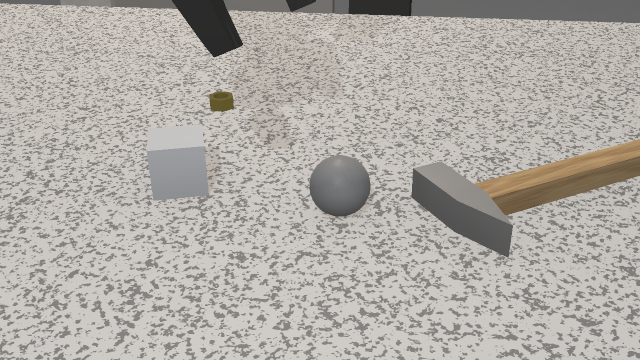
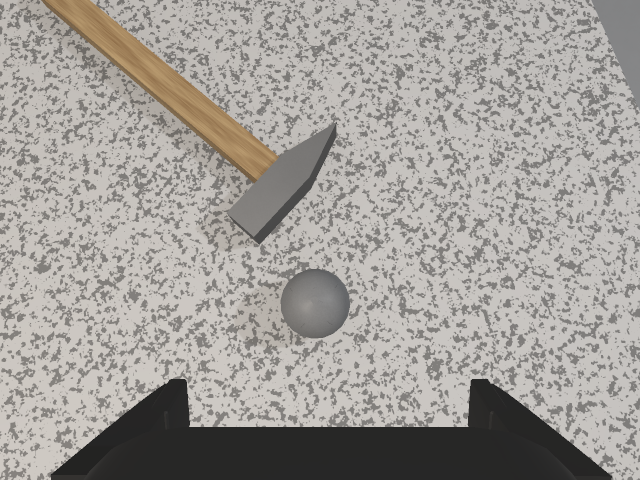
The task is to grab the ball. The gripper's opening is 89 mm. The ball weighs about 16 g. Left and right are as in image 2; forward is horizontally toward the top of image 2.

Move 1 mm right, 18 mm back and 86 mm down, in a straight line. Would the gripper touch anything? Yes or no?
No

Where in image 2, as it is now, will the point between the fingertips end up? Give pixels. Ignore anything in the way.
(330, 419)

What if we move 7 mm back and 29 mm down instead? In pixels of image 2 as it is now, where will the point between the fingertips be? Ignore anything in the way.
(328, 413)

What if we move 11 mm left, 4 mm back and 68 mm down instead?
(304, 393)
